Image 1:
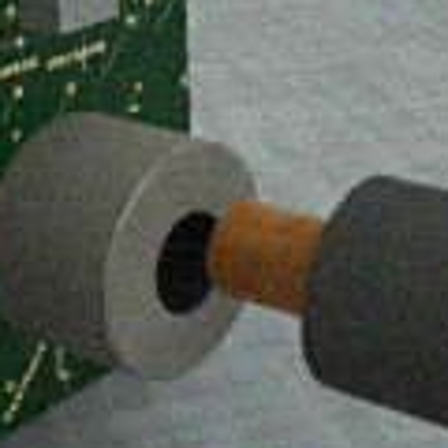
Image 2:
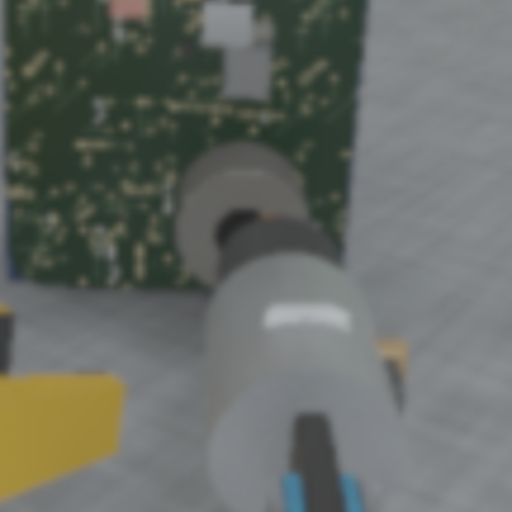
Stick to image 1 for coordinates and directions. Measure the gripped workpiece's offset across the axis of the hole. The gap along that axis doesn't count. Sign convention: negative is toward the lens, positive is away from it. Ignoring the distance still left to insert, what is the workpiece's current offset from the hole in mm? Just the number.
4
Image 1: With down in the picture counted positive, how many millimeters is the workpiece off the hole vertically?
-3 mm
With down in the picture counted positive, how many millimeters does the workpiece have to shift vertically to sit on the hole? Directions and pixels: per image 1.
3 mm
